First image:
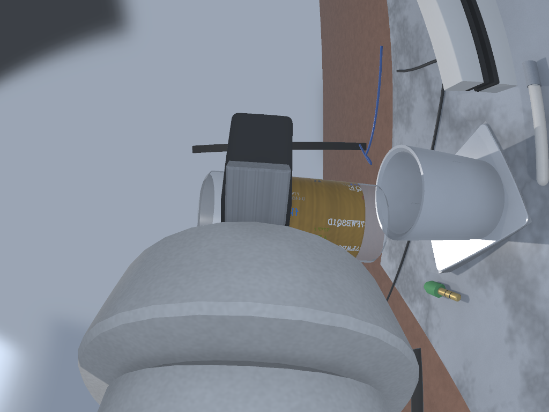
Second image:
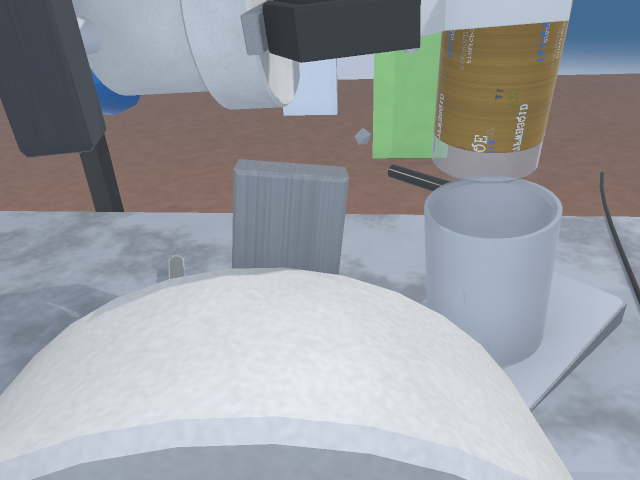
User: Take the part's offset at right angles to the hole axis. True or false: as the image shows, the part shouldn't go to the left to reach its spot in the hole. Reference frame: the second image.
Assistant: True

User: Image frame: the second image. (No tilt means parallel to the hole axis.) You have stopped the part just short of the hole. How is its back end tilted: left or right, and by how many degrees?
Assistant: Right, 4.9°

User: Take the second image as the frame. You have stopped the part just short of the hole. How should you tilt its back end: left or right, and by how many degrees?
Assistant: Left, 4.9°

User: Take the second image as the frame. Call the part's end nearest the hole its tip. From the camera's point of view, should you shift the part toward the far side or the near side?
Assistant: The near side

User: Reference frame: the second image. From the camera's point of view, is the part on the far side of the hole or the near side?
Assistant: The far side
